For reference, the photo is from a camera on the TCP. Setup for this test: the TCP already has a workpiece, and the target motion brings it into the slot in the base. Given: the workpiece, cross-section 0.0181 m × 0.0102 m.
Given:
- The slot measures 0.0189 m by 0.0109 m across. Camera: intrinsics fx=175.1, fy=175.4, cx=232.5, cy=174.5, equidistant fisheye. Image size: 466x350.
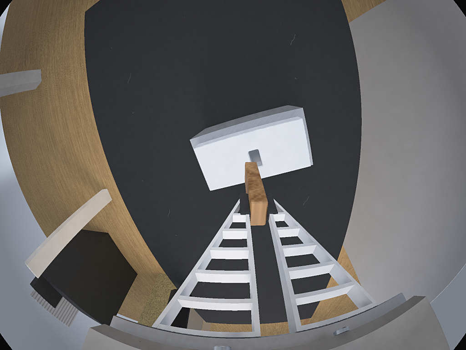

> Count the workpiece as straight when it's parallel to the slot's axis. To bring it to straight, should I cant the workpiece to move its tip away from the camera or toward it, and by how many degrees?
Tip away from the camera, 2°
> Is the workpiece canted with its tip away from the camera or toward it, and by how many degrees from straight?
Tip toward the camera, 2°
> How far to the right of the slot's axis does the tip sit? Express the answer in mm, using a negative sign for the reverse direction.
-5.4
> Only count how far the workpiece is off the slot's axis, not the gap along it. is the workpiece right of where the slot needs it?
no
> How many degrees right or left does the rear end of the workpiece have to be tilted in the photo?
4° left.
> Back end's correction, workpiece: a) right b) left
b
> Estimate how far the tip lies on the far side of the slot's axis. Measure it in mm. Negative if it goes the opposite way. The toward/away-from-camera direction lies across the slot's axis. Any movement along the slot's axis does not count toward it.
+1.0
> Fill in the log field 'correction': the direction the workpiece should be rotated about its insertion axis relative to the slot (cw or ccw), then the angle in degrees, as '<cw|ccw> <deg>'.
ccw 17
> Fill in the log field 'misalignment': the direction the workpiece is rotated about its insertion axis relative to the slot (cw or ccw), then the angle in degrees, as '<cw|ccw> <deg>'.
cw 17
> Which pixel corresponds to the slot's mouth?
[255, 158]
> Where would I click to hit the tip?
[250, 171]
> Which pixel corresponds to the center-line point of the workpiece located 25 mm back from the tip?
[253, 185]
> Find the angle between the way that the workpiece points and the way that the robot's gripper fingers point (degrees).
0
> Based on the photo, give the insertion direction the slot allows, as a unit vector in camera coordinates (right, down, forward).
[0.09, -0.41, 0.91]
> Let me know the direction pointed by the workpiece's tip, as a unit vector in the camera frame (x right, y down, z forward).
[0.01, -0.44, 0.90]
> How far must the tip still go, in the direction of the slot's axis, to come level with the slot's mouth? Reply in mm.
Hard to tell from this far: probably 18 to 38 mm. A closer look would settle it.
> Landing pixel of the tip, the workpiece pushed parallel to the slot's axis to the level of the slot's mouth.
[250, 160]
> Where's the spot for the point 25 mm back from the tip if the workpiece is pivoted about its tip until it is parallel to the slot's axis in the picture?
[250, 184]
